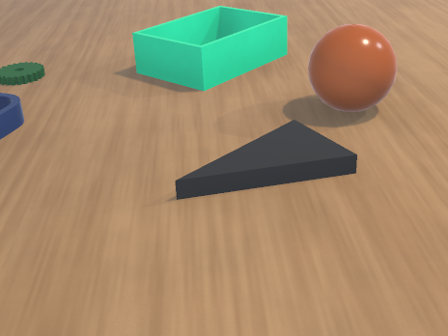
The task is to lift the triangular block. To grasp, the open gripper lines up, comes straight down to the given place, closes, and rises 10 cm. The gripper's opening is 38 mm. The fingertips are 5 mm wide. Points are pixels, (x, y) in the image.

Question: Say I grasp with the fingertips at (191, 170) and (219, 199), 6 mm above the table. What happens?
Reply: It's held firmly, and lifts cleanly.
